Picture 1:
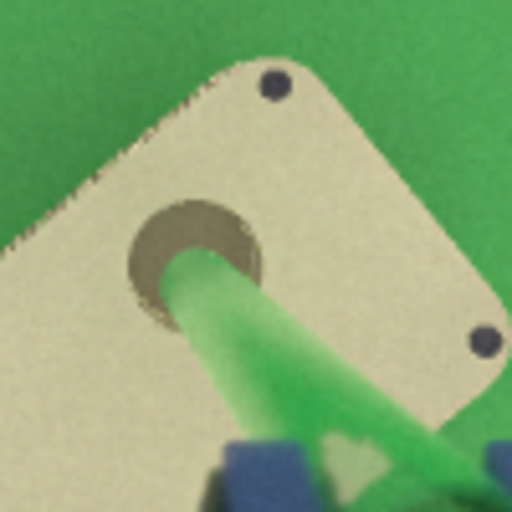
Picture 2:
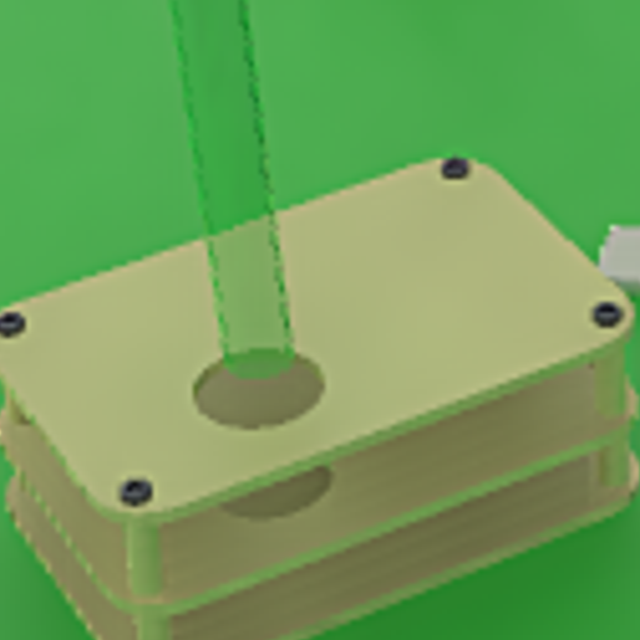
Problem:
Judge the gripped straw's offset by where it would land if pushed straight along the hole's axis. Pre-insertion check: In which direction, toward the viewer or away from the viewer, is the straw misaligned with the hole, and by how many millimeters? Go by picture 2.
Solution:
Away from the viewer, 2.0 mm

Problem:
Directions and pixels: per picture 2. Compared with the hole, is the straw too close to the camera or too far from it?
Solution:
Too far

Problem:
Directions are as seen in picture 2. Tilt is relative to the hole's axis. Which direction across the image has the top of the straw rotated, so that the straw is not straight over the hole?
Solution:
Left

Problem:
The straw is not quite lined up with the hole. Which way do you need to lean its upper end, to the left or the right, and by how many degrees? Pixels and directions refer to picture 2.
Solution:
To the right, 2°

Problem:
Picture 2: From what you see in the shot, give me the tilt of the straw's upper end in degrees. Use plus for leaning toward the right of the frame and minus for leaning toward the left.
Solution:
-2°
